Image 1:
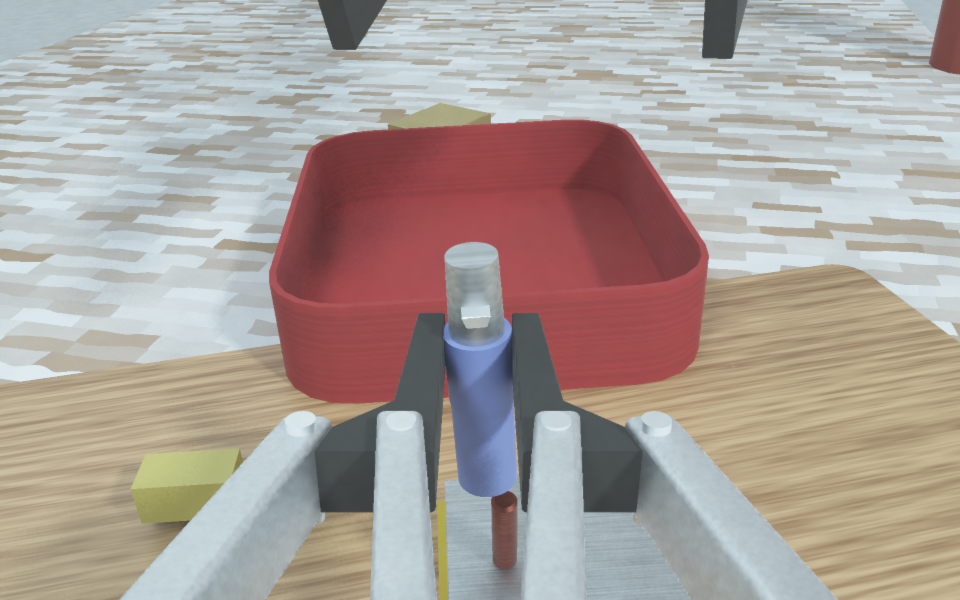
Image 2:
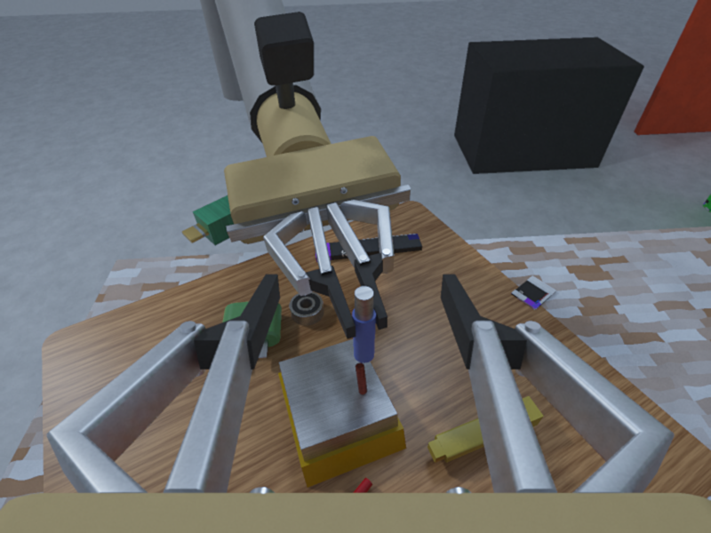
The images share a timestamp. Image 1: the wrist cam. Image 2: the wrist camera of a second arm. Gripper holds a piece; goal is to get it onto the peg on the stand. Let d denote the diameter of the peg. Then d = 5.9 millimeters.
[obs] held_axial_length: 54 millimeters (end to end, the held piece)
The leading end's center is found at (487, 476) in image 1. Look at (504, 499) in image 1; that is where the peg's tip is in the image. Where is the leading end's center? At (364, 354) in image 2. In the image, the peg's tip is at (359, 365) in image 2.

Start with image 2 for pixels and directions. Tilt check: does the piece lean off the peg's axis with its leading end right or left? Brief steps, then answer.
Leading end at (364, 354)
50 mm back along its center line: (364, 298)
If it were straight, that would be at (356, 289)
The difference has a component of 6.3 px right
At about 1.86 px/mm, that's 6.3 / 1.86 = 3.4 mm
Its rear end leans asin(3.4 / 50) = 4° that way, so its leading end points left
=> left
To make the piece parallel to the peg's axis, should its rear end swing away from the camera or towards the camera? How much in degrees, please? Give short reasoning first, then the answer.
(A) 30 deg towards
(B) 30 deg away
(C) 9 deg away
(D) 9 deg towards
Leading end at (364, 354)
50 mm back along its center line: (364, 298)
If it were straight, that would be at (356, 289)
The difference has a component of 8.9 px towards the camera
At about 1.13 px/mm, that's 8.9 / 1.13 = 7.9 mm
Its rear end leans asin(7.9 / 50) = 9° that way, so its leading end points away from the camera
=> C
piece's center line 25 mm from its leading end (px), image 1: (480, 384)
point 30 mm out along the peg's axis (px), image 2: (355, 329)
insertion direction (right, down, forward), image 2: [0.09, 0.83, 0.55]
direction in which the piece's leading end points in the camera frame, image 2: [0.01, 0.74, 0.67]
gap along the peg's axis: 8.2 mm
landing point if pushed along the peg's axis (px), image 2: (365, 364)
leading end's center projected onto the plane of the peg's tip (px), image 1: (488, 498)
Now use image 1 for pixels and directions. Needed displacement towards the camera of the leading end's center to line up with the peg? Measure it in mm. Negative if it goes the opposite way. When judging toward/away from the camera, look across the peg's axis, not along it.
0.2
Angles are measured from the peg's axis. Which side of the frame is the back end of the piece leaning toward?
Left
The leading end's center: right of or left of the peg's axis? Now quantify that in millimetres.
3.5 mm left
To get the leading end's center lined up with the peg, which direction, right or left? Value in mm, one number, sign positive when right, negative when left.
3.5
